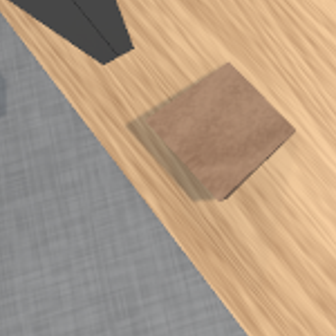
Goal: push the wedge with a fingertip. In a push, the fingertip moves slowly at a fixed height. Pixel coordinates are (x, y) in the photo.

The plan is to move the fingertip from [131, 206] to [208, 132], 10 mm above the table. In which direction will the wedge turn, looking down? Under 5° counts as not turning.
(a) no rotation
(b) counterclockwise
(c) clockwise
c
